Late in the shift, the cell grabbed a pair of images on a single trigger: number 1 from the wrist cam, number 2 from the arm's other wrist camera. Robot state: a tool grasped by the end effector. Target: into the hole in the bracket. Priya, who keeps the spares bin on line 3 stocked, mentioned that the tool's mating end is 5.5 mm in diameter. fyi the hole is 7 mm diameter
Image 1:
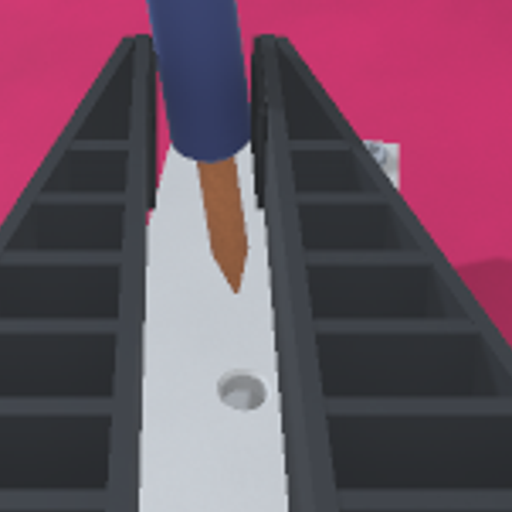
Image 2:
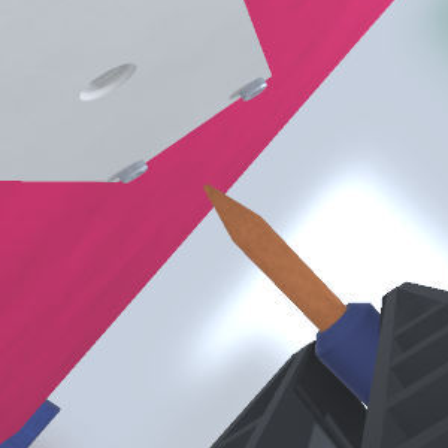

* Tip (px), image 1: [236, 291]
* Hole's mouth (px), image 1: [244, 389]
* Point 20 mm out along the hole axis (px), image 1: [247, 288]
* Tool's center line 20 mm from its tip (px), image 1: [219, 185]
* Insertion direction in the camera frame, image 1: [0.00, 0.89, 0.46]
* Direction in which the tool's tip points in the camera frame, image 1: [0.14, 0.88, 0.46]
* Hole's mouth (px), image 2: [108, 82]
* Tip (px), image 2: [205, 185]
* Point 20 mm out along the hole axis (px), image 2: [204, 208]
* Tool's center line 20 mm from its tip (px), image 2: [302, 286]
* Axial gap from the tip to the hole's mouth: 17.3 mm
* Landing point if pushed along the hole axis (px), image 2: [124, 77]
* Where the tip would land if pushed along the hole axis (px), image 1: [234, 377]

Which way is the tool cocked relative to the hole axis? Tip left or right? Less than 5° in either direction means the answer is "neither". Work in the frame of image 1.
Right

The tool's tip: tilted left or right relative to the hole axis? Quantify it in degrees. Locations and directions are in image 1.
Right, 8°

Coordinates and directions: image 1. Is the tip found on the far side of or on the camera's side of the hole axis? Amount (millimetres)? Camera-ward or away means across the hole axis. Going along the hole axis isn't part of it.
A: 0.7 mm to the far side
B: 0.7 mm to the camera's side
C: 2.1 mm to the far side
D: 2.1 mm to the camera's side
C

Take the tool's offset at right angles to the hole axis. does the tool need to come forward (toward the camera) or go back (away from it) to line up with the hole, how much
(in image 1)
forward, 2.1 mm

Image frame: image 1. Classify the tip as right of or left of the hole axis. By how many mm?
Left, 1.6 mm

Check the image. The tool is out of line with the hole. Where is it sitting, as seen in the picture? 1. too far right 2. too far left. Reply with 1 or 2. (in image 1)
2
